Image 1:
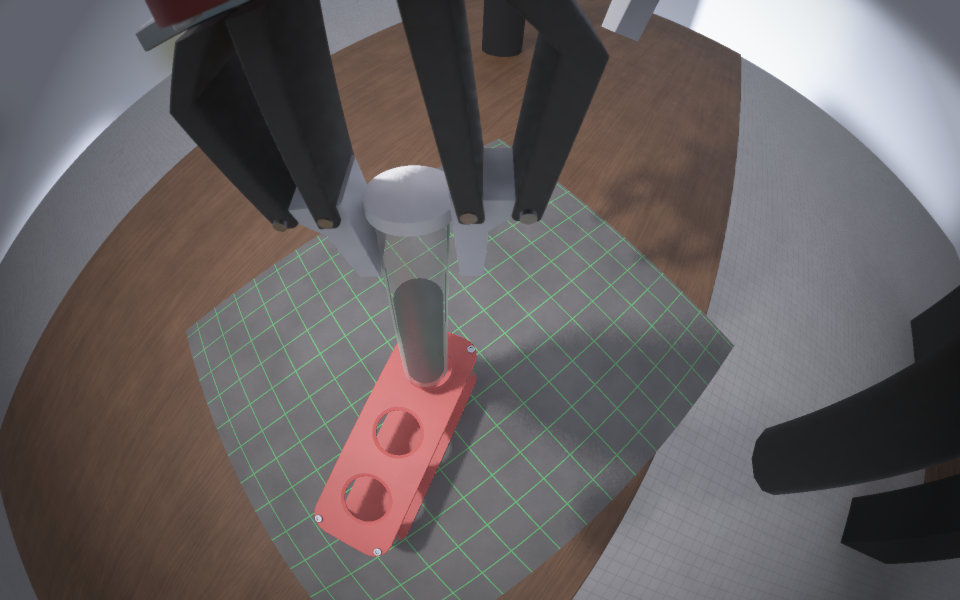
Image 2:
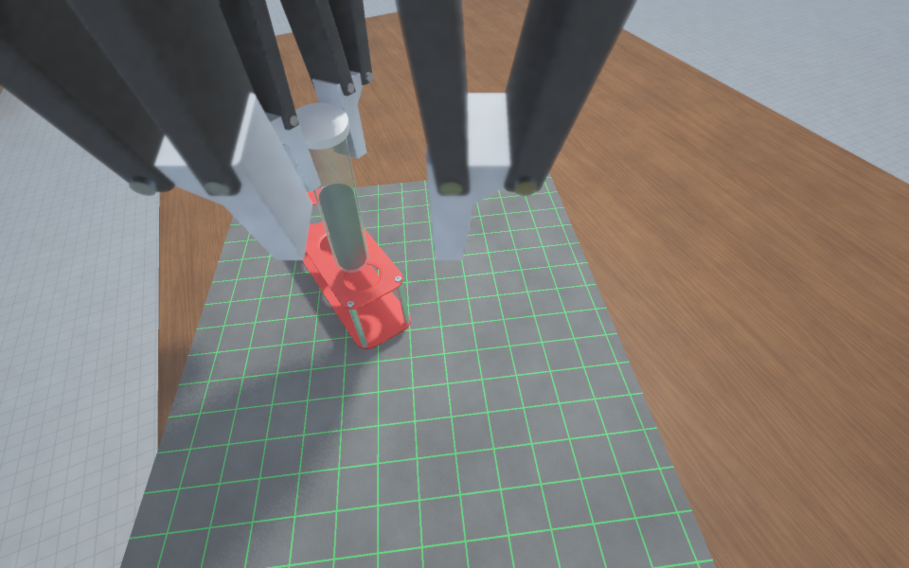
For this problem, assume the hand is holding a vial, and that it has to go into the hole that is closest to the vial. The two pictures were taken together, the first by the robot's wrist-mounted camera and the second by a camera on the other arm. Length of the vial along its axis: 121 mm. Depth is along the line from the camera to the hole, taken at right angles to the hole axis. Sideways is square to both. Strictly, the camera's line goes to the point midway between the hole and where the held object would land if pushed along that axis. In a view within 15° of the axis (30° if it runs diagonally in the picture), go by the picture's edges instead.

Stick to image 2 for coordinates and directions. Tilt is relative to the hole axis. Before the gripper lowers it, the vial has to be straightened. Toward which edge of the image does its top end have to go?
Left

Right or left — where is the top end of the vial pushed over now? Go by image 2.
It is pushed over to the right.

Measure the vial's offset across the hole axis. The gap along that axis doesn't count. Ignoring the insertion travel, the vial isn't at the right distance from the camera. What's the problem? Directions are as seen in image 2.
It's too far from the camera.

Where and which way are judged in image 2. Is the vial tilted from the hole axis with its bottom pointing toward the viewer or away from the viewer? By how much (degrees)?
9° away

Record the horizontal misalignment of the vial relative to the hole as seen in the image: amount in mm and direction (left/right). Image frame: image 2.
2.9 mm left

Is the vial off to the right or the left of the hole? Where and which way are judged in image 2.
It's off to the left.
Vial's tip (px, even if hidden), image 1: (425, 367)
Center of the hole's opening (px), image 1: (429, 366)
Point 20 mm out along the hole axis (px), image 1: (425, 355)
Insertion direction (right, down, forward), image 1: [-0.04, 0.48, 0.88]
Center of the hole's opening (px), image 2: (361, 275)
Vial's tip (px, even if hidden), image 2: (352, 259)
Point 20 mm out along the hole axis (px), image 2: (356, 257)
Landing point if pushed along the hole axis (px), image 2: (356, 272)
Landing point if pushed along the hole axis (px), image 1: (428, 374)

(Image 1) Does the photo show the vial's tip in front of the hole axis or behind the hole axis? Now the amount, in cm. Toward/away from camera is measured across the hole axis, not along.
0.48 cm in front

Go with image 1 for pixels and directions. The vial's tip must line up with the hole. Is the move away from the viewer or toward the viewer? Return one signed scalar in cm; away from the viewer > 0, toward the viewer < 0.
+0.48
